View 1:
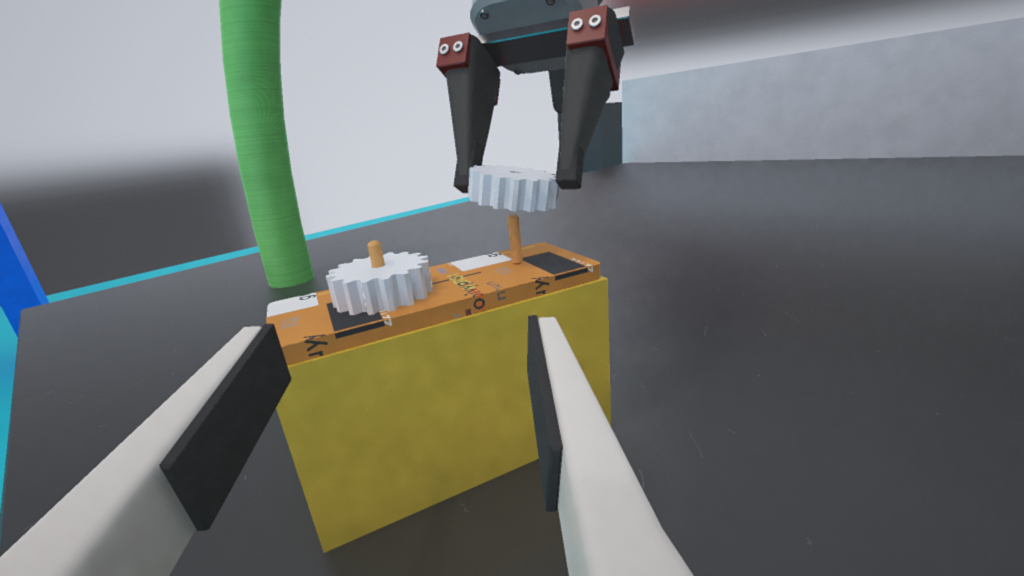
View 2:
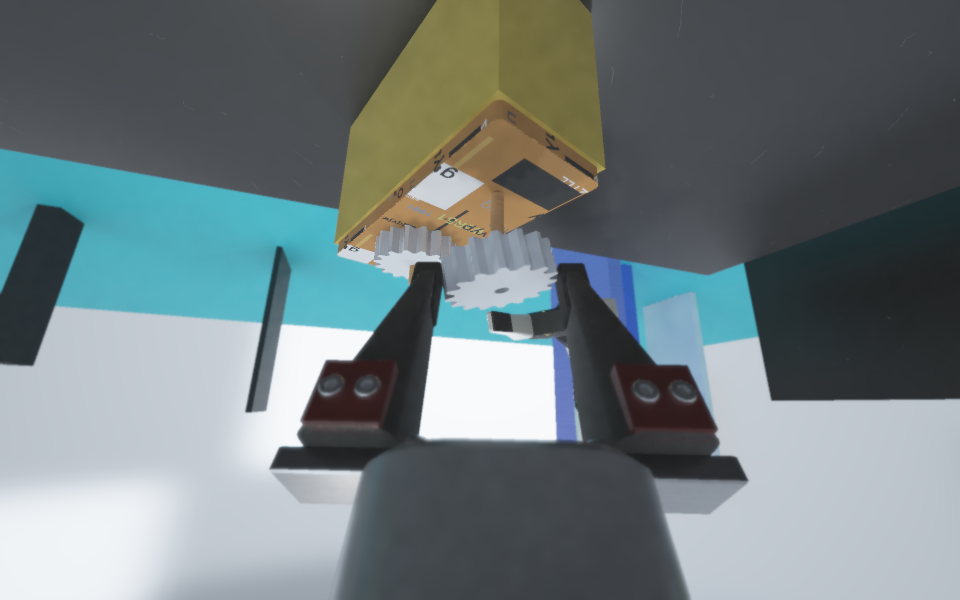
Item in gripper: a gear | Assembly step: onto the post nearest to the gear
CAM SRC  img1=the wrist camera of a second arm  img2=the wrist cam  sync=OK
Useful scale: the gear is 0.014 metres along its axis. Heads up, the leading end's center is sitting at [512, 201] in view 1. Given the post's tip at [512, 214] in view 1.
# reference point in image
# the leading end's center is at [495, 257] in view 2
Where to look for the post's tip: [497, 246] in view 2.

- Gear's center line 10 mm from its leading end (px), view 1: [514, 180]
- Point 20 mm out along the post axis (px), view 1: [508, 173]
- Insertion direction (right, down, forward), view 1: [0.10, 0.93, 0.34]
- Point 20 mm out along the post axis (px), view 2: [496, 293]
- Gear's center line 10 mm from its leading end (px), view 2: [499, 280]
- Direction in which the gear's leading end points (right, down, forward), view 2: [-0.17, -0.93, 0.31]
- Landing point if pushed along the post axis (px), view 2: [495, 243]
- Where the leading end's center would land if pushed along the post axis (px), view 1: [513, 213]
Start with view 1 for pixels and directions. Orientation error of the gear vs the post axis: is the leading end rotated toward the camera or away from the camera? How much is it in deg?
Away, 3°
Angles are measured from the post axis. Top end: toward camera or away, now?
toward
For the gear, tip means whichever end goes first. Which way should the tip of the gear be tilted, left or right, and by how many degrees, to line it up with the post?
Right, 11 degrees
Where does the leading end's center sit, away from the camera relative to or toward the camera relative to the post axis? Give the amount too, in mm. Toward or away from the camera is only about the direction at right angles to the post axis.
Away, 3.5 mm
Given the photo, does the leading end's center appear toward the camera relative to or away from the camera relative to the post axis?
Away
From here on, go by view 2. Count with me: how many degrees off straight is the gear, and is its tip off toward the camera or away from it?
2 degrees, away from the camera.
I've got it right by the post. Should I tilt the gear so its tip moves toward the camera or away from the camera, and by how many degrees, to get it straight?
Tip toward the camera, 2°
